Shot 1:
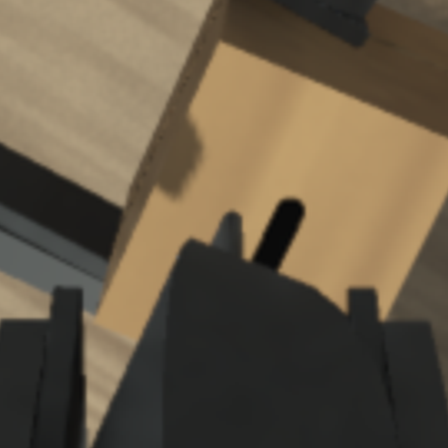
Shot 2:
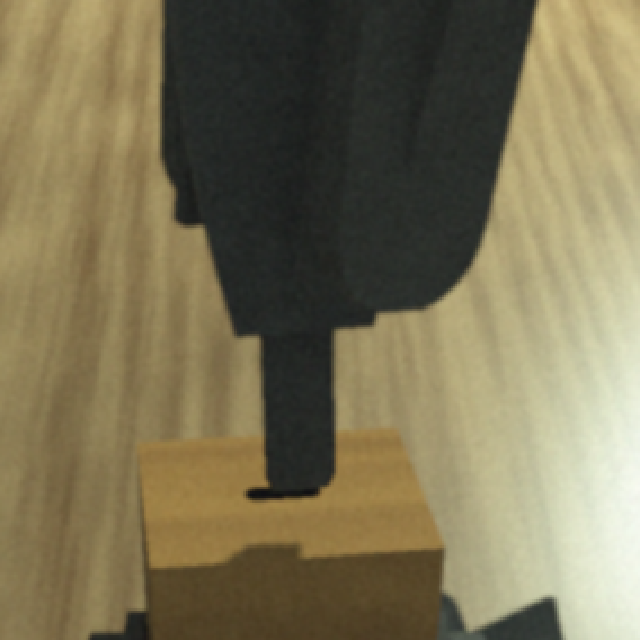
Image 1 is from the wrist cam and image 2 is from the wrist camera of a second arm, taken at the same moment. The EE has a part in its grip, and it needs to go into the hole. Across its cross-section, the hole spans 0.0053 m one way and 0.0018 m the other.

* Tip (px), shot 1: (220, 242)
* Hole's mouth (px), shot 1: (278, 237)
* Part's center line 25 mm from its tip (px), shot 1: (220, 444)
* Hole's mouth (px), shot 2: (282, 492)
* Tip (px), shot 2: (300, 485)
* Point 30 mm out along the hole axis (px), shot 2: (289, 39)
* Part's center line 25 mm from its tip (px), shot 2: (291, 96)
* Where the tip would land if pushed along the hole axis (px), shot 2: (299, 517)
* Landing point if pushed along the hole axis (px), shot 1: (222, 225)
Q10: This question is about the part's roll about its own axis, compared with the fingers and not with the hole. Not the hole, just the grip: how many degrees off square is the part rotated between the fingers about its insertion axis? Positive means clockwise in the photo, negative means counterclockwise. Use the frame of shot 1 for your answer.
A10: 23°
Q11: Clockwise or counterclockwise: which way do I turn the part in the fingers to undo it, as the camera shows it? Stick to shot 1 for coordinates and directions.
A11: counterclockwise
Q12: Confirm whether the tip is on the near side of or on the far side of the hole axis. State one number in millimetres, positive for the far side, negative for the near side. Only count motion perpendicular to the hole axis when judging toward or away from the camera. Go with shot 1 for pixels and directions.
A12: -0.3
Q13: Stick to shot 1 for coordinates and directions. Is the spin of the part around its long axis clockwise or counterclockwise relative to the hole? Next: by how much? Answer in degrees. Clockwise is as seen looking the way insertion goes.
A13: 0°
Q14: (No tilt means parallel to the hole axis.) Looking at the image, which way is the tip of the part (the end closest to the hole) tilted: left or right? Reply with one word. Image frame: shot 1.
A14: left
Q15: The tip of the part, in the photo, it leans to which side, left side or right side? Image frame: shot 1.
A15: left
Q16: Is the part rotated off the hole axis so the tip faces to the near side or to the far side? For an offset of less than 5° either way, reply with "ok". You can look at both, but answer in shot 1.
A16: ok
